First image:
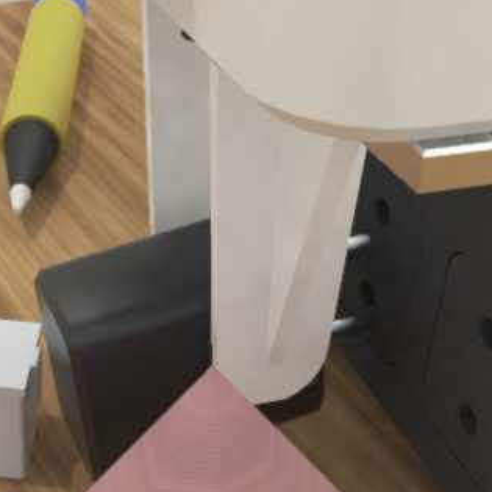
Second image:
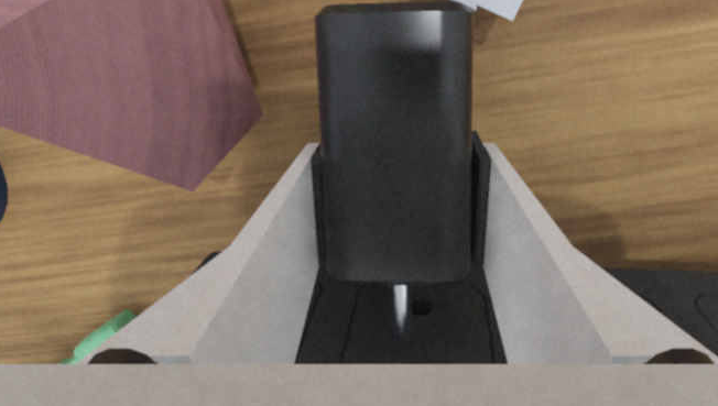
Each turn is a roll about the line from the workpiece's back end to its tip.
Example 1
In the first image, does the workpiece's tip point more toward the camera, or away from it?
Away

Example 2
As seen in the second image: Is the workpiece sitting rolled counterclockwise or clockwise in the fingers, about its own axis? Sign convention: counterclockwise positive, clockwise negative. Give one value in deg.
-4

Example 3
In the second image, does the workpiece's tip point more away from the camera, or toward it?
Away
